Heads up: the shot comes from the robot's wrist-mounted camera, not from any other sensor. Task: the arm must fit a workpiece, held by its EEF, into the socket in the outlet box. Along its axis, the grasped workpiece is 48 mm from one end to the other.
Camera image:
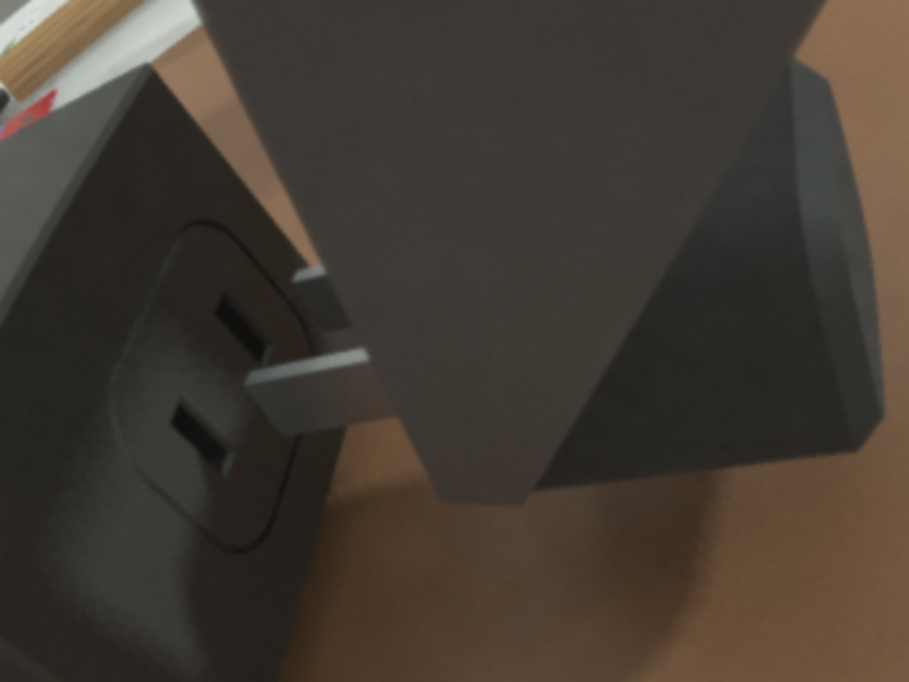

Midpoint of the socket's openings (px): (224, 381)
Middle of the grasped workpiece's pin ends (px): (286, 352)
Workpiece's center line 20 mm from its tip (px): (496, 308)
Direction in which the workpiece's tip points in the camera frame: [-0.89, 0.11, 0.44]
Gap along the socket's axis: 6.3 mm
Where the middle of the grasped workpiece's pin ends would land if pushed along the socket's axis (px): (230, 367)
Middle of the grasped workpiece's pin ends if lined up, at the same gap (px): (280, 366)

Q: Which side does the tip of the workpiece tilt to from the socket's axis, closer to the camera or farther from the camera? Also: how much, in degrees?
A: 1 deg closer

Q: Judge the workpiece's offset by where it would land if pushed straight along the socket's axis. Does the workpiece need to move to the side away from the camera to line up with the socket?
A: No

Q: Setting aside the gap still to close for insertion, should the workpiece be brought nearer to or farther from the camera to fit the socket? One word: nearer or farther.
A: nearer

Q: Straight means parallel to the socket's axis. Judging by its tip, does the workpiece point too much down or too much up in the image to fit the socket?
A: up

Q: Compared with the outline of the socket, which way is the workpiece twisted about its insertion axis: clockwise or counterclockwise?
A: It's twisted clockwise.

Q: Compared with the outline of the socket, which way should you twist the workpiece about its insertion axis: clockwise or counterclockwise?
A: Twist it counterclockwise.

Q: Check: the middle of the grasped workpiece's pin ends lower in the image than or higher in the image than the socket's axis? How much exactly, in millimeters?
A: 1.1 mm higher

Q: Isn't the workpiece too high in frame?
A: Yes
